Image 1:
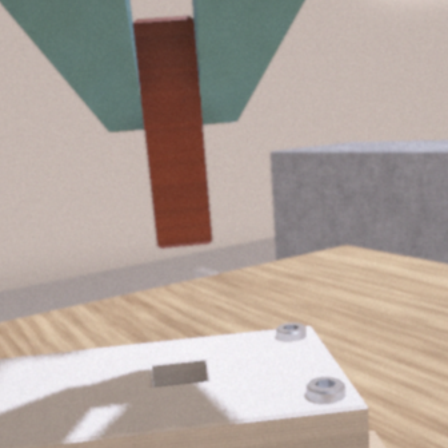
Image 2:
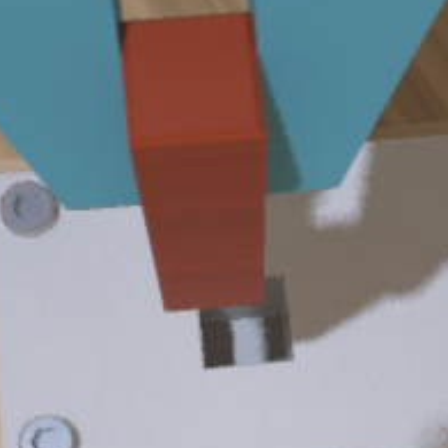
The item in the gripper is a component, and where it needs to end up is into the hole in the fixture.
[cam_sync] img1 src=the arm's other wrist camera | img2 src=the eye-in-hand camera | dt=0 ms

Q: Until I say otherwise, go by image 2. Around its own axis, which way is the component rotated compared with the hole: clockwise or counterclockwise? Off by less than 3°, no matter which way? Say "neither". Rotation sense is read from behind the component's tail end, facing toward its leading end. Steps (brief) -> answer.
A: Across its leading end, its midline runs from x=167, y=267 to x=252, y=260
Matched to the hole, that would run from x=167, y=267 to x=251, y=259
So it's rolled about 0°
So: neither

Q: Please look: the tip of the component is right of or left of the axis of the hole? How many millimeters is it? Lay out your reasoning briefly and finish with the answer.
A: Leading end at x=209, y=263, hole at x=244, y=320
Gap along the axis ≈ 24.7 mm
Pushed straight in, it lands at x=217, y=337
Its miss has a component of 28.7 px left
Scale that way ≈ 8.35 px/mm
Offset = 28.7 / 8.35 = 3.4 mm
So: 3.4 mm left

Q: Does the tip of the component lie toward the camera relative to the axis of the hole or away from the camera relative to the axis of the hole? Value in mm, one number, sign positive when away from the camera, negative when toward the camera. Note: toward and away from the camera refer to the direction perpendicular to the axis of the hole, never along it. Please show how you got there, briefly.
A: Image 2: leading end at x=209, y=263, hole at x=244, y=320
Image 1: leading end at x=184, y=242, hole at x=179, y=372
Let g be the gap along the axis, d the offset away from image 2's camera, and s the offset to the right in image 2
s ≈ -3.4 mm
In image 2 it looks 5.7 mm out along the axis: 0.31 g + 0.95 d + 0.03 s = 5.7
In image 1 it looks 23.4 mm out along the axis: 0.92 g - 0.39 d + 0.03 s = 23.4
Solving: g = 24.7 mm, d = -2.0 mm
So: -2.0
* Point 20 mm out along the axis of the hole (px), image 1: x=168, y=271
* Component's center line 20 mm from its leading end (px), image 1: x=173, y=129
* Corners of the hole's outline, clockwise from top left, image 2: x=195, y=282, x=284, y=273, x=294, y=359, x=204, y=368
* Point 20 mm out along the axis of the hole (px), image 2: x=243, y=260
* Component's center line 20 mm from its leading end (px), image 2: x=201, y=179
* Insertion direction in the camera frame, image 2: [-0.04, 0.15, 0.99]
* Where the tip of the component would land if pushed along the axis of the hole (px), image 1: x=197, y=366
